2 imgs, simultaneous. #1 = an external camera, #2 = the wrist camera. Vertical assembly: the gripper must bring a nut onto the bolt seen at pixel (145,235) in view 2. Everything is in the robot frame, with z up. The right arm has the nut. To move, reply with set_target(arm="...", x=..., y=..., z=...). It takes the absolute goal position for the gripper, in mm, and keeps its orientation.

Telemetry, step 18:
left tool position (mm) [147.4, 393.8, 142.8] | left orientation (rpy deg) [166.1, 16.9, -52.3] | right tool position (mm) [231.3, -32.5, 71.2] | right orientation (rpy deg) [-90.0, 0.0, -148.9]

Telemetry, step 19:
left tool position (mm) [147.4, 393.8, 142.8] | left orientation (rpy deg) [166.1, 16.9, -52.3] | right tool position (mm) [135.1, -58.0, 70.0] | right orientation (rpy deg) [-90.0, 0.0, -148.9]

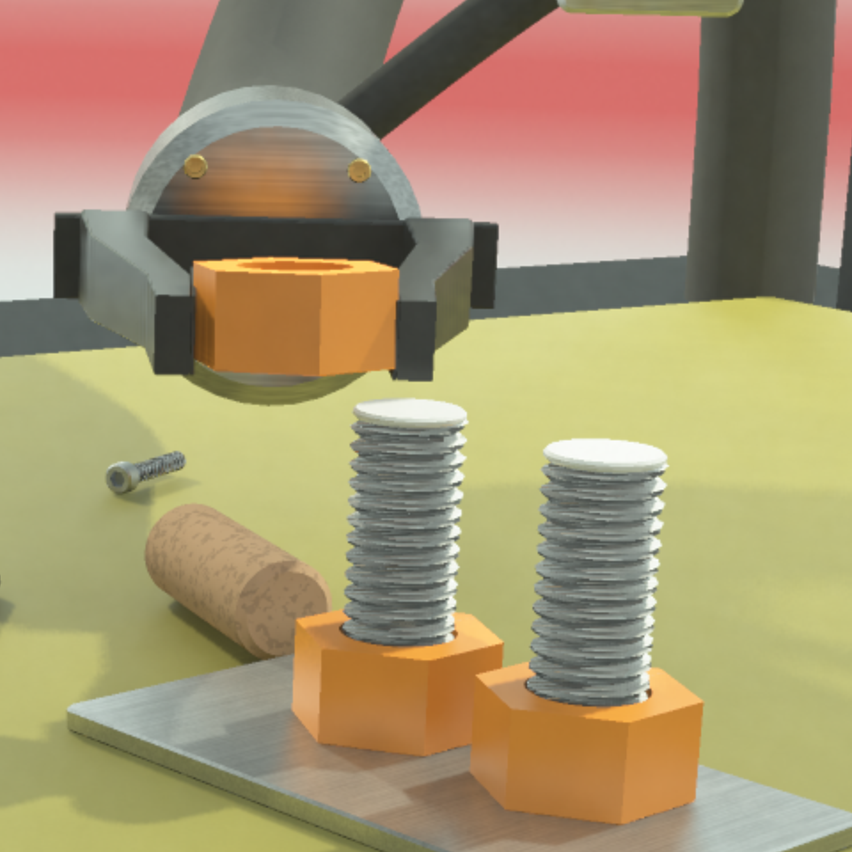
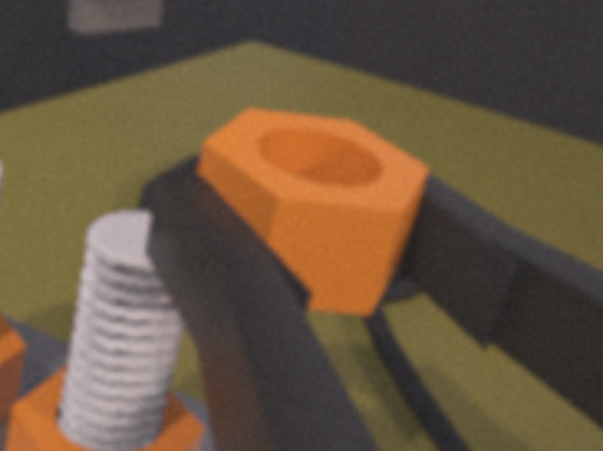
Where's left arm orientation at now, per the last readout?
[166.1, 16.9, -52.3]
